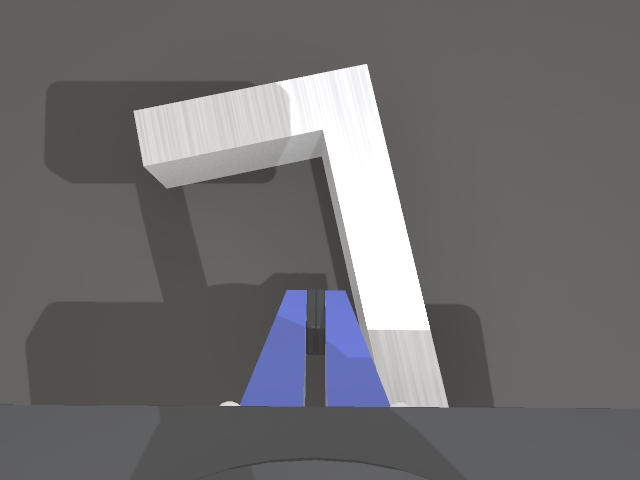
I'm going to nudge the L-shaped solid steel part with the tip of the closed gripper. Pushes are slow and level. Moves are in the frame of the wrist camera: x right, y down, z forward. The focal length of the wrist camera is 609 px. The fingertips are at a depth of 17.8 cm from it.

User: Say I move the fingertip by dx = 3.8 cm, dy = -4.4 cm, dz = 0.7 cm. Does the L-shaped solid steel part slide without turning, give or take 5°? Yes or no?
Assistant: No

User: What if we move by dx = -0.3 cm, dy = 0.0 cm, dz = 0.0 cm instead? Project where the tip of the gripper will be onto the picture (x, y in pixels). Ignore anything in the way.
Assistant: [306, 302]

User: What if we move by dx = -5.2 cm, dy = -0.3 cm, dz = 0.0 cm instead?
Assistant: [137, 293]

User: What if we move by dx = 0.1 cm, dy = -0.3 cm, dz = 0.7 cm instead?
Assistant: [318, 291]
